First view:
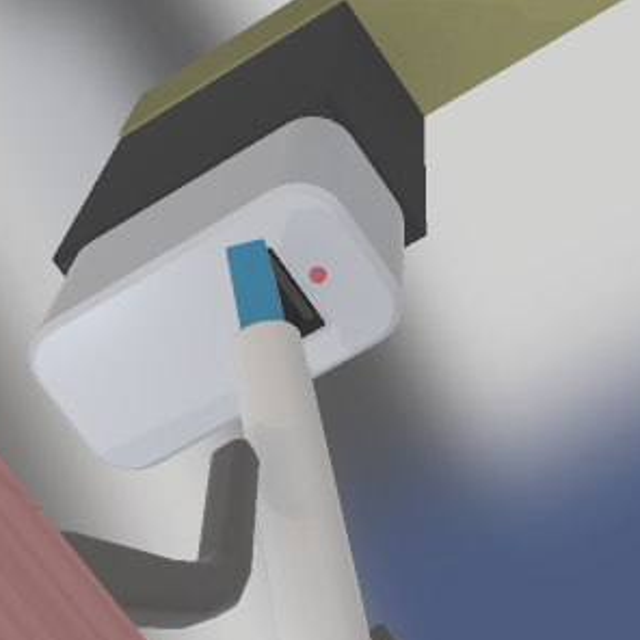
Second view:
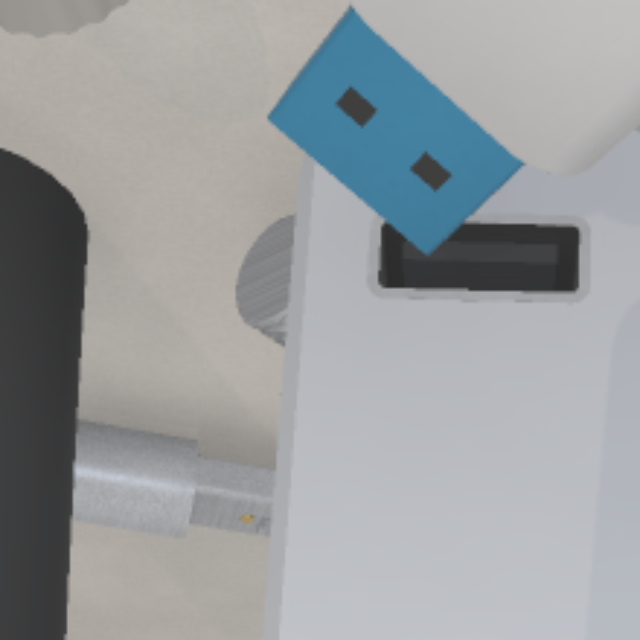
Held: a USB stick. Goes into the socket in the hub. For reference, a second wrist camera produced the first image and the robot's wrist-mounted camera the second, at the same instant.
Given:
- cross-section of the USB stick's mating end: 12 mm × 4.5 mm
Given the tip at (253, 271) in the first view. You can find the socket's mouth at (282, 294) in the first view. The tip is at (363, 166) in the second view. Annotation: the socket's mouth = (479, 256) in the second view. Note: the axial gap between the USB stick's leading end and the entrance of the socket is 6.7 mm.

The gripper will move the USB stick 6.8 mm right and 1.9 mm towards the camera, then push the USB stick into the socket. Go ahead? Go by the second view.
No. Swing the USB stick's rear end 31° left and 5° away from the camera, pivoting on its tip. Turn it 24° counterclockwise, as seen from its rear end. Then make that move, and push it straight in.
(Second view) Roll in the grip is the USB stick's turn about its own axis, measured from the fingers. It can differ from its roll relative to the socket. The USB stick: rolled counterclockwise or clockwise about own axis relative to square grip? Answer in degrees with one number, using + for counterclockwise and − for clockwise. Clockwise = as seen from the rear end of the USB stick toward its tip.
-25
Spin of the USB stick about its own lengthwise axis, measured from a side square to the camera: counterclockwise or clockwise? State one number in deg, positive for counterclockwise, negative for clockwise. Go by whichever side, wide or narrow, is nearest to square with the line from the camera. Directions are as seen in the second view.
+7
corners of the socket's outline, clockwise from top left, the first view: (237, 265), (270, 245), (326, 324), (294, 343)
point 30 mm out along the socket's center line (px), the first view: (253, 443)
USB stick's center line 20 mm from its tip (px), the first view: (284, 428)
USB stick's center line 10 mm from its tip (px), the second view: (449, 70)
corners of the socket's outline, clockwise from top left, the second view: (381, 220), (579, 225), (578, 293), (377, 288)
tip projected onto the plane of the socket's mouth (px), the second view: (369, 234)
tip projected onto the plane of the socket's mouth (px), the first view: (259, 245)
